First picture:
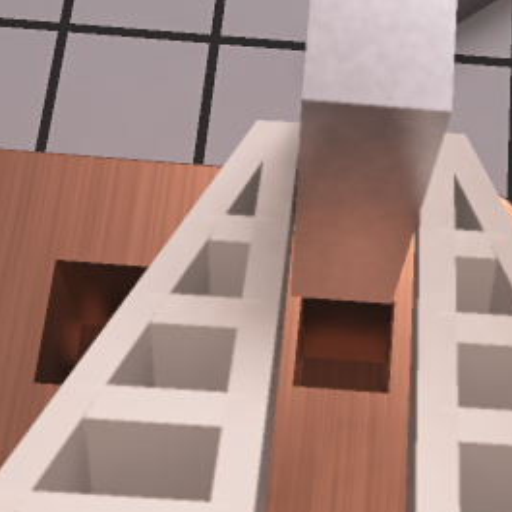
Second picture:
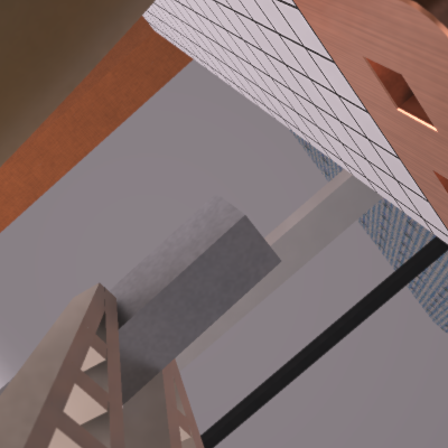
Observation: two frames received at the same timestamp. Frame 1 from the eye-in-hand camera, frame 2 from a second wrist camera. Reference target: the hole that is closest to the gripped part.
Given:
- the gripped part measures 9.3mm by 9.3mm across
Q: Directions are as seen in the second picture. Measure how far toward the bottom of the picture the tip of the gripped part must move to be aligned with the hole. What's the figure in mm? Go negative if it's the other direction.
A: -0.3
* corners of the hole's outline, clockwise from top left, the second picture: (363, 57), (401, 75), (435, 130), (397, 108)
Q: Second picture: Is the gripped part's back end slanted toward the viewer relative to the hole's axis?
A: yes
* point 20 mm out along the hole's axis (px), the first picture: (348, 279)
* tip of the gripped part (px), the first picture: (344, 250)
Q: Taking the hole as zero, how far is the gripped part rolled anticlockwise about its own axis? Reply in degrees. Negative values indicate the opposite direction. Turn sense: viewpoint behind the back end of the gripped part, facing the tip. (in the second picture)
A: 1
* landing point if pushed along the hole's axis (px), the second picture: (399, 95)
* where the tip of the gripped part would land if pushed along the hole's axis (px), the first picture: (339, 339)
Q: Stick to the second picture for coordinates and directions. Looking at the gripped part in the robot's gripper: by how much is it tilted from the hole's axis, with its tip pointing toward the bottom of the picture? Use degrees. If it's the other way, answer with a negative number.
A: -1
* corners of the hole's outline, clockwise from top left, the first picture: (303, 296), (392, 303), (386, 391), (294, 384)
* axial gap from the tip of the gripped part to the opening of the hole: 26.6 mm
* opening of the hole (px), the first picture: (344, 343)
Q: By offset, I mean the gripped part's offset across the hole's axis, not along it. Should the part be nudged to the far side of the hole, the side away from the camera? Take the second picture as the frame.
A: No
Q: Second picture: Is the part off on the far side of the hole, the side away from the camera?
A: Yes
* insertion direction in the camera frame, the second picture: [0.75, -0.66, -0.09]
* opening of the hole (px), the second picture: (399, 93)
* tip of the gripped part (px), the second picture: (248, 226)
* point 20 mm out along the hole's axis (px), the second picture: (284, 192)
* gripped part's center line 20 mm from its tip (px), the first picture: (356, 183)
